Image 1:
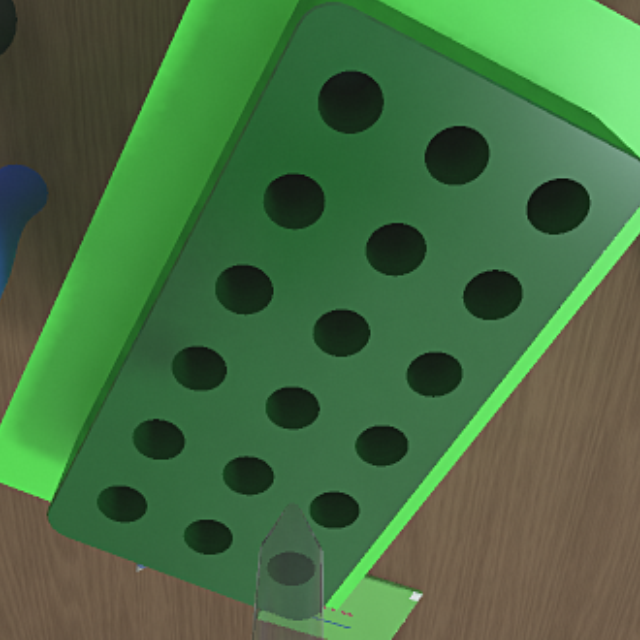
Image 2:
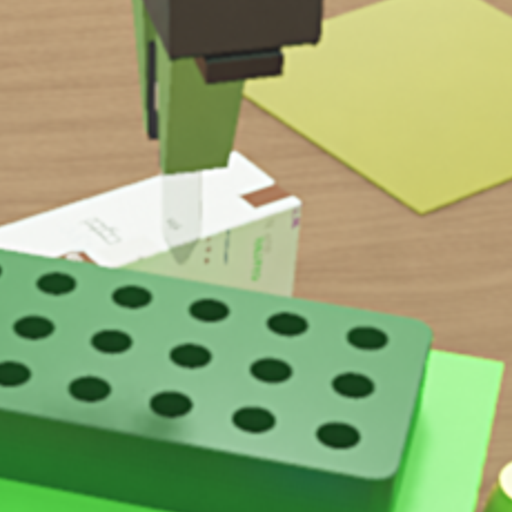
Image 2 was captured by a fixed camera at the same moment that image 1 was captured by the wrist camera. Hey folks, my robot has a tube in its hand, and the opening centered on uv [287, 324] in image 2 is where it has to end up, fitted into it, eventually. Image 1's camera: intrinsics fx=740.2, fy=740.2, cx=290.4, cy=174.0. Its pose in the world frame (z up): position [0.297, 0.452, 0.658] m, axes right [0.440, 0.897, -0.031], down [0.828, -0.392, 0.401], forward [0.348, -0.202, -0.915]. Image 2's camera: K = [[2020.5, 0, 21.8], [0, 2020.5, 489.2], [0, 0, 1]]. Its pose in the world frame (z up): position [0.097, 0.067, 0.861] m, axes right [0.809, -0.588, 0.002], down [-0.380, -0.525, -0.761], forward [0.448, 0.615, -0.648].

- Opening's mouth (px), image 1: (334,510)
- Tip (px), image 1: (292,509)
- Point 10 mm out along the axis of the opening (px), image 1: (335,547)
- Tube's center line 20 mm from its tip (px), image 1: (288,610)
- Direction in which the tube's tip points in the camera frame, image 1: [0.04, -0.36, 0.93]
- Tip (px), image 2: (181,261)
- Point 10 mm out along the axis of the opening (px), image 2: (290,294)
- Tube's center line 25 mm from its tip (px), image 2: (181,181)
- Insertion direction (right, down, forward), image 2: [0.00, 0.76, 0.65]
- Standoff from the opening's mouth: 30.7 mm
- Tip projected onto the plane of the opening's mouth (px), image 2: (175,355)
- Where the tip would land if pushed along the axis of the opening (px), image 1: (297,393)
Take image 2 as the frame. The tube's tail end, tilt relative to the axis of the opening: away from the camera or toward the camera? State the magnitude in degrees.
Toward, 1 degree
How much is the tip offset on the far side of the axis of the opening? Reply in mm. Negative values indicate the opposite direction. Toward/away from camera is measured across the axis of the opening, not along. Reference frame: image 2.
-18.6
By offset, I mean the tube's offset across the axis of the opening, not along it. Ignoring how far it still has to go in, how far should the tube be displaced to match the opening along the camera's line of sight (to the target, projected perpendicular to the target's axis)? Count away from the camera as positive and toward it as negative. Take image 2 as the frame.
+18.6 mm
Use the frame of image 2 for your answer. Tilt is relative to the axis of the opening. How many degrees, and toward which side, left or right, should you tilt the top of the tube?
3 degrees, right
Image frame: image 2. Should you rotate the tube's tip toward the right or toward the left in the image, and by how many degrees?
Toward the left, 3°
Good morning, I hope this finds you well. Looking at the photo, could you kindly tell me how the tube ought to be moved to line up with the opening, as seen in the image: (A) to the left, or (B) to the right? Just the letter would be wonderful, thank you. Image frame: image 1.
B
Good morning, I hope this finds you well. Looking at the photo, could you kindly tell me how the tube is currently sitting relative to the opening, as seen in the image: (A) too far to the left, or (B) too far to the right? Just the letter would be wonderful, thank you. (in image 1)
A
